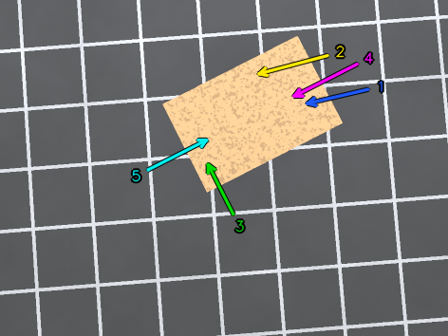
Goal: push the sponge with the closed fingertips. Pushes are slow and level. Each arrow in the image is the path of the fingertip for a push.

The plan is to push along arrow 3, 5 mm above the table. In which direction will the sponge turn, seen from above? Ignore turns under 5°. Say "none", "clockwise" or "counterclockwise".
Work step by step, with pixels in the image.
The push goes from [233, 214] to [208, 164].
In the image, it goes mostly up.
The center of mass is at [252, 115].
The push's line passes left of the center of mass.
Pushing up, left of the center of mass, turns it clockwise.
Answer: clockwise
